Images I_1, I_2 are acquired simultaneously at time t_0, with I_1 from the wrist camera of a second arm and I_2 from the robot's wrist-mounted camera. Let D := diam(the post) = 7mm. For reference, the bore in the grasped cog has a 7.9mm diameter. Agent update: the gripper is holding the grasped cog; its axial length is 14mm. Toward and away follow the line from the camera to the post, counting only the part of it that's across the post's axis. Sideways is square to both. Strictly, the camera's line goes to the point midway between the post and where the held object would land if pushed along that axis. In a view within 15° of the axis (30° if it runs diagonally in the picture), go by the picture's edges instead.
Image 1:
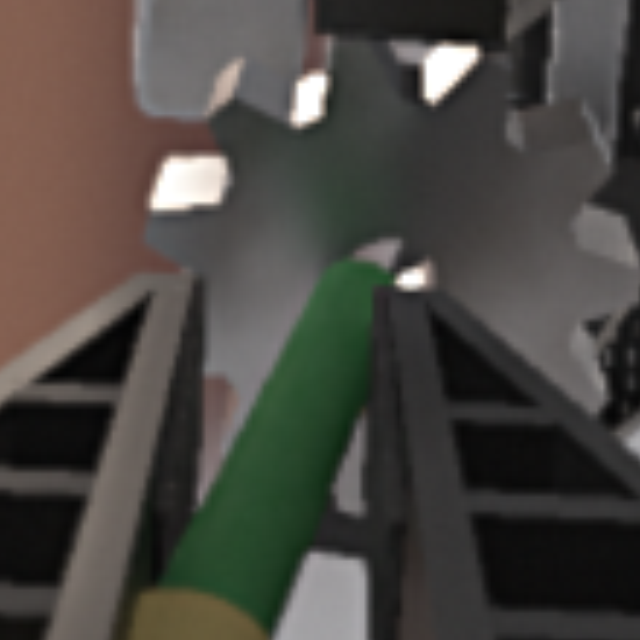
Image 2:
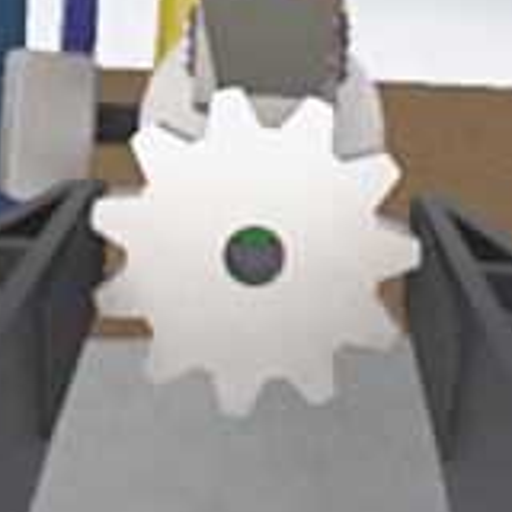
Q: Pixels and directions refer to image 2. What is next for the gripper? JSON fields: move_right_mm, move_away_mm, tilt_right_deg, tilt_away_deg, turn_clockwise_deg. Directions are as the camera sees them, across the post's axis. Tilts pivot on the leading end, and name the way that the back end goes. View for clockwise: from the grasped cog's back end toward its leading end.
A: {"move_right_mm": 0.0, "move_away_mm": -1.9, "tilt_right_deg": 0, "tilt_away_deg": 8, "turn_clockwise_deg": 0}
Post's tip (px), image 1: [358, 301]
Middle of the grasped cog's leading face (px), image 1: [389, 288]
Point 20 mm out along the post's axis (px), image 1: [391, 228]
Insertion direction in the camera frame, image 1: [-0.17, 0.33, -0.93]
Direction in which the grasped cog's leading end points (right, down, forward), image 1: [-0.04, 0.35, -0.93]
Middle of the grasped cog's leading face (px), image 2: [255, 239]
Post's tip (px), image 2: [255, 217]
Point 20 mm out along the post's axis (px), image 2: [254, 260]
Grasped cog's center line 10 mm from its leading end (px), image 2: [254, 251]
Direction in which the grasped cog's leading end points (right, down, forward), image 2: [0.01, -0.13, 0.99]
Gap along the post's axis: 4.0 mm
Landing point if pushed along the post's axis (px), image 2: [255, 231]
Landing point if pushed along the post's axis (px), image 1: [382, 304]
